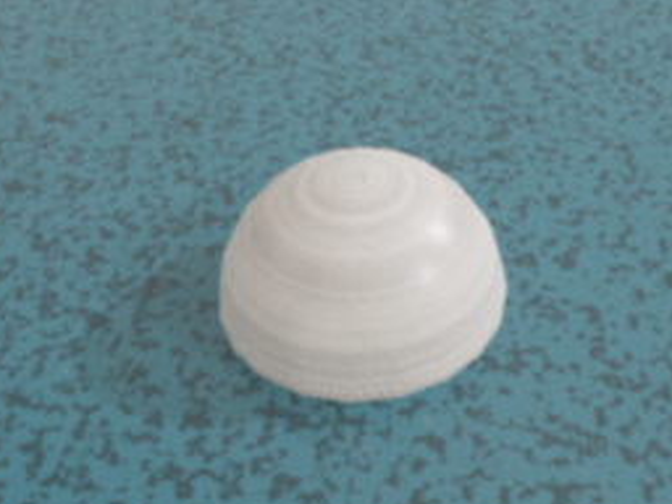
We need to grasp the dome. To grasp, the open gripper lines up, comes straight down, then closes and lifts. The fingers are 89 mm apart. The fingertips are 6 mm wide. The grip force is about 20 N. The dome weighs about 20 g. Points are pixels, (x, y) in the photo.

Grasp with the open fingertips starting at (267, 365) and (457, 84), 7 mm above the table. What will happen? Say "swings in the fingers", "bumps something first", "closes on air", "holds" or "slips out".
holds
